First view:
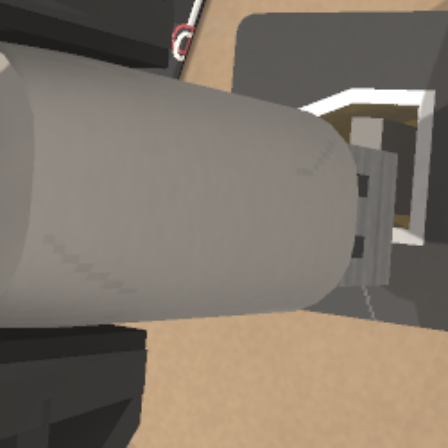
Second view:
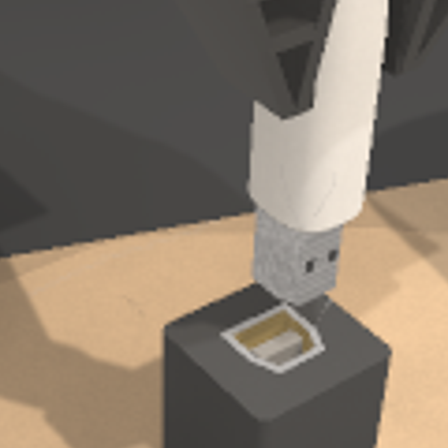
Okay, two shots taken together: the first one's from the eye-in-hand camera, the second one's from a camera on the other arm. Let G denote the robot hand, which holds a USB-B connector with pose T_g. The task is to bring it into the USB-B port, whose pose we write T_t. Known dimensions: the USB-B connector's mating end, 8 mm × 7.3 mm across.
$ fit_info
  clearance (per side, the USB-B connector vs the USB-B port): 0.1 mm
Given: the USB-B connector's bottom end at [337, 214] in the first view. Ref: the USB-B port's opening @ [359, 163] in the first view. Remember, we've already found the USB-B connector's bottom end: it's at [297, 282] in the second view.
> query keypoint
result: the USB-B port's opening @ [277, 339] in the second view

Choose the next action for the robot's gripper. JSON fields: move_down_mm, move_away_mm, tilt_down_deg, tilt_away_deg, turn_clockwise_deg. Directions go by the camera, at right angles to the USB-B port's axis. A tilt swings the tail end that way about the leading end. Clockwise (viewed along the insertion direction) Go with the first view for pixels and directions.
{"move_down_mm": -3.5, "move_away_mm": 1.5, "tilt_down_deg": 0, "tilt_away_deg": 0, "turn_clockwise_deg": 0}
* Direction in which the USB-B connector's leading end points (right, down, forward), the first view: [0.61, 0.09, 0.79]
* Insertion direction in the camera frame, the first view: [0.61, 0.09, 0.79]
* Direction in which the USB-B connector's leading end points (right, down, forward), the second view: [-0.08, 0.74, 0.66]
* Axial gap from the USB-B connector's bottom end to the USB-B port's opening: 6.3 mm
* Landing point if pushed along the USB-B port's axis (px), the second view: [293, 322]
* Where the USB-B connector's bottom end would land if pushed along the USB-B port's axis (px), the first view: [374, 217]
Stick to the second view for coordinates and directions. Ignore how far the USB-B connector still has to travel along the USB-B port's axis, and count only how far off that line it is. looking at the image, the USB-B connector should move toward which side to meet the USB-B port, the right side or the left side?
the left side
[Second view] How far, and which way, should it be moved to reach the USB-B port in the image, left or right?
1.7 mm left
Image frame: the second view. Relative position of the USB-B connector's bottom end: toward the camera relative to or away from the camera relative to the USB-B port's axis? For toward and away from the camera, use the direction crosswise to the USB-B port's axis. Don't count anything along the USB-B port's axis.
Away
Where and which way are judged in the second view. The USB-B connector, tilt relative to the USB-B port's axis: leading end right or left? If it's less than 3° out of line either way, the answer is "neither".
neither
